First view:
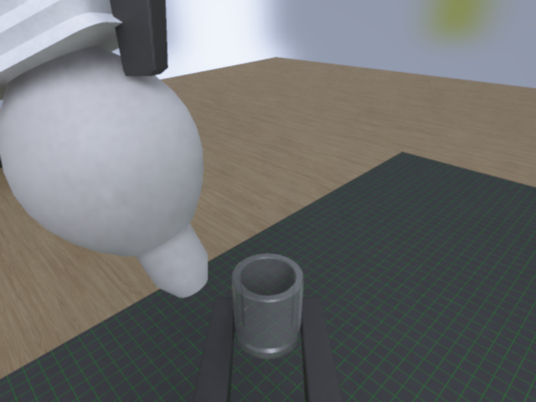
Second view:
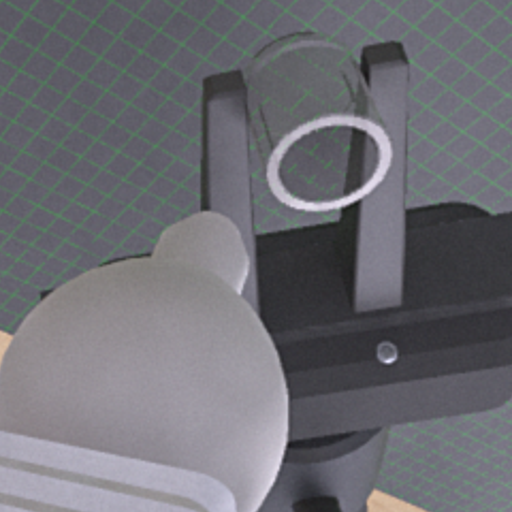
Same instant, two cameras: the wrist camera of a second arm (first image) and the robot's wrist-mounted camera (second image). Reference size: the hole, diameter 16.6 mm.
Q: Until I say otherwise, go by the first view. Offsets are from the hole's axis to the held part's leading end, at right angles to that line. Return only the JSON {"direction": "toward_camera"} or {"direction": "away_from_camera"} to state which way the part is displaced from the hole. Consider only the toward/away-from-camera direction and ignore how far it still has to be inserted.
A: {"direction": "toward_camera"}

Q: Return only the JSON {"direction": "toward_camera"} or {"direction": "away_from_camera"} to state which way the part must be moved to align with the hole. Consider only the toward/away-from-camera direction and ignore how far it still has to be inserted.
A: {"direction": "away_from_camera"}

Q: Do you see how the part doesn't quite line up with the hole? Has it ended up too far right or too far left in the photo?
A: It's ended up too far left.

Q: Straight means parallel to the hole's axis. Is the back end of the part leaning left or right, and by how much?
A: Left, 22°

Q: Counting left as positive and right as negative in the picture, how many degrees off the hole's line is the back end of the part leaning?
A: 22°

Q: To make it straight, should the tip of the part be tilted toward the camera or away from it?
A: The tip should be tilted 9° away from the camera.
